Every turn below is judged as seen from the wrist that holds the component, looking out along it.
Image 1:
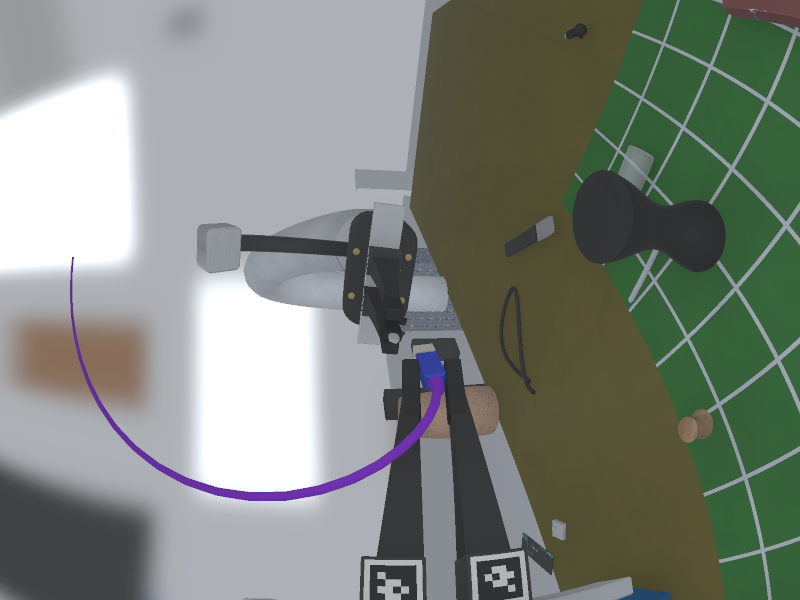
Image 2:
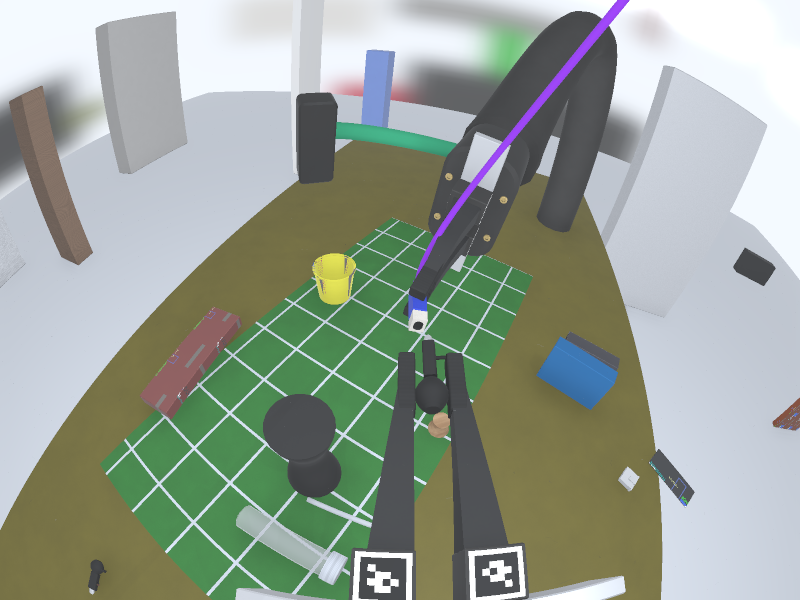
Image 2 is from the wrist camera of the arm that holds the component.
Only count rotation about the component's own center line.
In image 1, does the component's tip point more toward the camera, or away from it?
toward
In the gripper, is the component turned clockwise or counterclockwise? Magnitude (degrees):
counterclockwise, 9°
